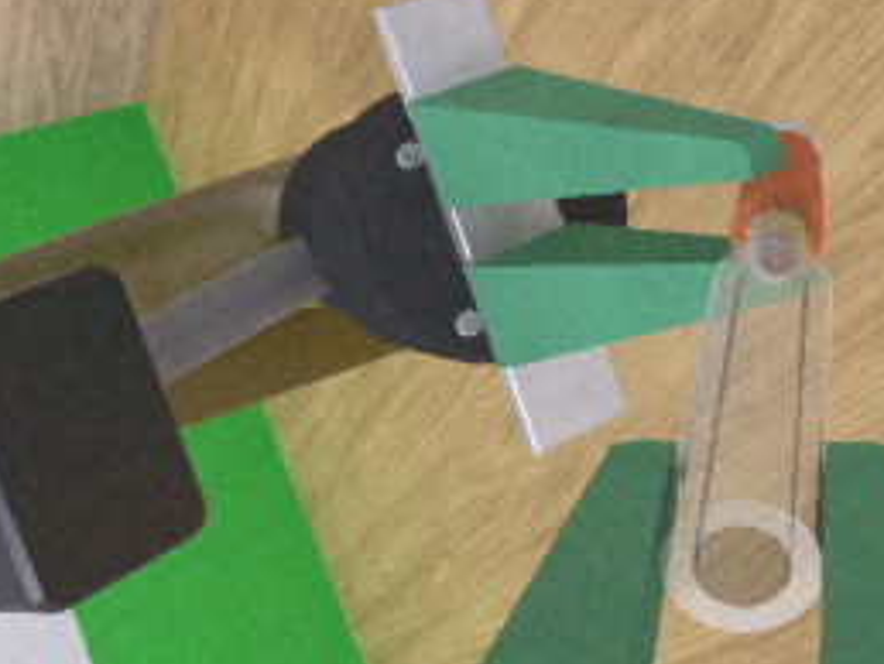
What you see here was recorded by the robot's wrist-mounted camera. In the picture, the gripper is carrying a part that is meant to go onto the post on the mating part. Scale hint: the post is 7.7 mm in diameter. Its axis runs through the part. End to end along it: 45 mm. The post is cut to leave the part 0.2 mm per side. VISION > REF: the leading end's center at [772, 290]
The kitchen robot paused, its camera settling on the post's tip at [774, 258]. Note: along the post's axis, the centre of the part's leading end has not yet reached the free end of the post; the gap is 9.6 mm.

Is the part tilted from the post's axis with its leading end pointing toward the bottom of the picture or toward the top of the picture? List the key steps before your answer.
Leading end at [772, 290]
30 mm back along its center line: [754, 453]
If it were straight, that would be at [764, 374]
The difference has a component of 83.0 px toward the bottom of the picture
At about 10.82 px/mm, that's 83.0 / 10.82 = 7.7 mm
Its rear end leans asin(7.7 / 30) = 15° that way, so its leading end points toward the top of the picture
So: up

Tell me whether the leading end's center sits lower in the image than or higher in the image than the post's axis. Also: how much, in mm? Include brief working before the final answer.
Leading end at [772, 290], post at [774, 258]
Gap along the axis ≈ 9.6 mm
Pushed straight on, it lands at [774, 270]
Its miss has a component of 11.9 px toward the bottom of the picture
Scale that way ≈ 8.49 px/mm
Offset = 11.9 / 8.49 = 1.4 mm
So: 1.4 mm lower

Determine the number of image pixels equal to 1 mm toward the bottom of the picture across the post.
8.5

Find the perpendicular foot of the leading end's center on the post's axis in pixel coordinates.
[772, 278]
